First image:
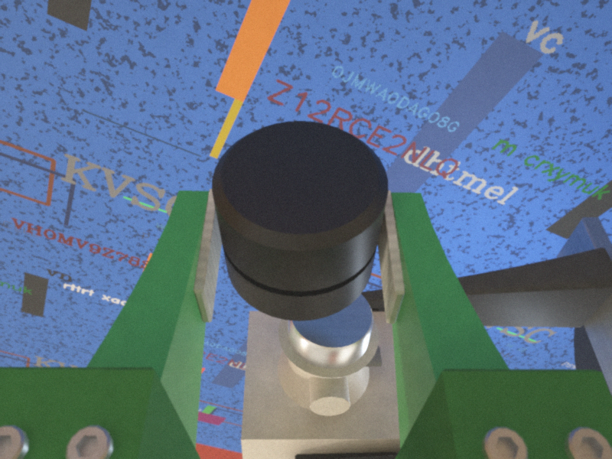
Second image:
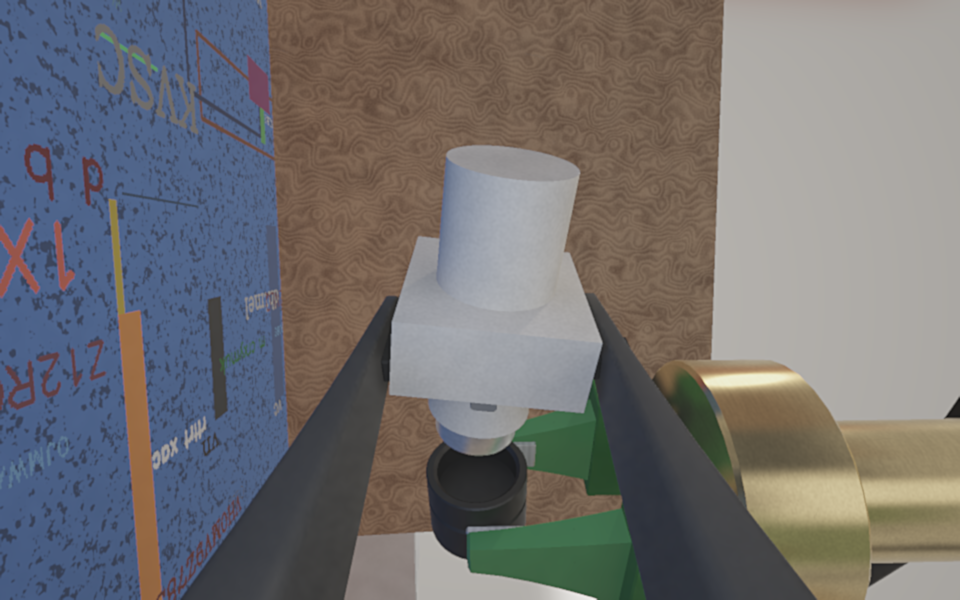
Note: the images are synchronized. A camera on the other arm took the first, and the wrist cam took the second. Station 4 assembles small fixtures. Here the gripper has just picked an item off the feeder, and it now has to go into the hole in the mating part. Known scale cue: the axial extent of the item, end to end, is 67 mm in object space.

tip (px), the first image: (331, 312)
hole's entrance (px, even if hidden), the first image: (299, 256)
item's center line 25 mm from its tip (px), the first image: (323, 368)
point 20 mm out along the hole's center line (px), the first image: (299, 306)
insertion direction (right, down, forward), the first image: [0.01, -0.62, -0.79]
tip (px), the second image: (475, 427)
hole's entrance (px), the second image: (476, 466)
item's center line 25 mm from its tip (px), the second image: (486, 345)
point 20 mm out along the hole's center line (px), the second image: (474, 414)
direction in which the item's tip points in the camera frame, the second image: [-0.11, 0.87, 0.47]
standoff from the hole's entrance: 22.6 mm
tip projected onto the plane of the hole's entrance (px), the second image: (477, 487)
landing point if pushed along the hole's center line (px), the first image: (337, 257)
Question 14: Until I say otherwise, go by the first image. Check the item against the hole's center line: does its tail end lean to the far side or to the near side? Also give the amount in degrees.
8 deg to the near side
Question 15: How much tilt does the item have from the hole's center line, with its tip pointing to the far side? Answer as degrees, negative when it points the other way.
8
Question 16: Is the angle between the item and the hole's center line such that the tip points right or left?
right
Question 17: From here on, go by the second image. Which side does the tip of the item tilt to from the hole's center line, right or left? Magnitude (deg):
8 deg left
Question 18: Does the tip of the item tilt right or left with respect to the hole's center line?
left
